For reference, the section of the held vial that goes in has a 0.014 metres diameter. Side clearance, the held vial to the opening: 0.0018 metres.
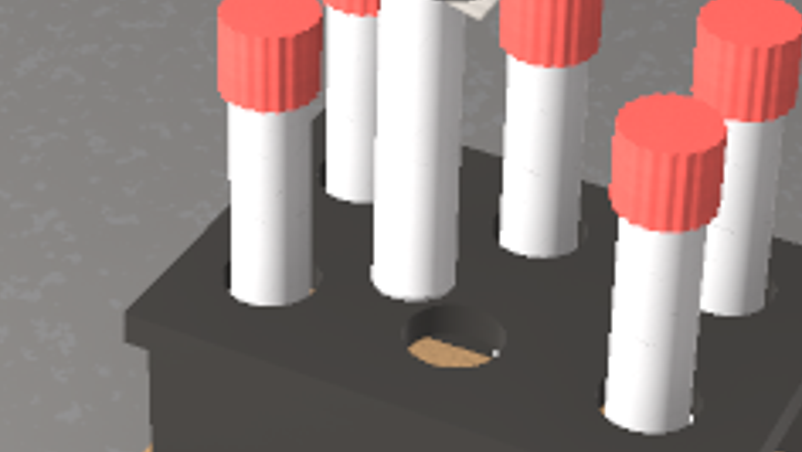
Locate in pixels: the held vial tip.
[413, 285]

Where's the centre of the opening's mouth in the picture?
[453, 335]

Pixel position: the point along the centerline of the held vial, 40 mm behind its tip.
[420, 60]

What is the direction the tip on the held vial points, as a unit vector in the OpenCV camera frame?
[-0.02, 0.96, 0.29]

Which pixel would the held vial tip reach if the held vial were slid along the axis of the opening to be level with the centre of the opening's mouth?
[412, 341]

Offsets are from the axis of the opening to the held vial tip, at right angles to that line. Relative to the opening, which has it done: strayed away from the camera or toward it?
toward

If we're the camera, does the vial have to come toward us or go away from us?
away from us

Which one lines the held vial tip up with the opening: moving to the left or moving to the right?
right

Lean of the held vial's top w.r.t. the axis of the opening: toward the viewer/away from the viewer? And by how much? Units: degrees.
away, 13°
